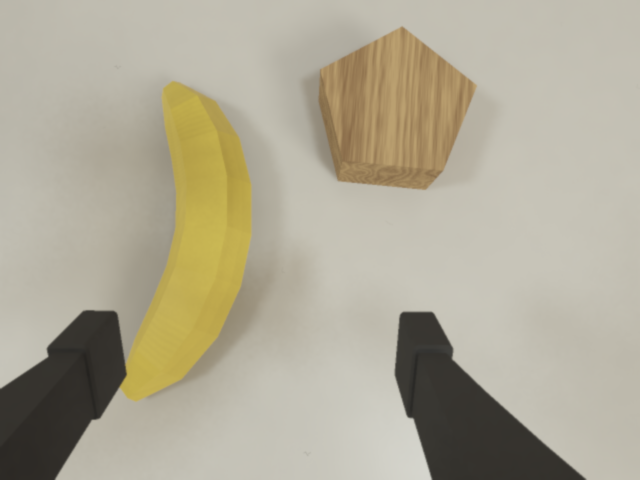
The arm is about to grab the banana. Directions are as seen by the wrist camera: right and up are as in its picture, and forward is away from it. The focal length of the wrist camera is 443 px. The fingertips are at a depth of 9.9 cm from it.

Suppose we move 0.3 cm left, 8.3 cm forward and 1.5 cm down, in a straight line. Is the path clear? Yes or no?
No

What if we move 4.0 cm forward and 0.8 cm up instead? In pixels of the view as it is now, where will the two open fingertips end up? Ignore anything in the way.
(180, 288) and (374, 289)

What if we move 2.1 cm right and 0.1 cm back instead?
(218, 347) and (491, 347)

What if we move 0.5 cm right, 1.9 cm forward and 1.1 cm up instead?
(175, 287) and (404, 288)

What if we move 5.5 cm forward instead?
(194, 306) and (369, 307)

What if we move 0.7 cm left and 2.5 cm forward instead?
(137, 323) and (355, 323)

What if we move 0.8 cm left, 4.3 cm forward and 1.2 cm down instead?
(159, 350) and (349, 350)
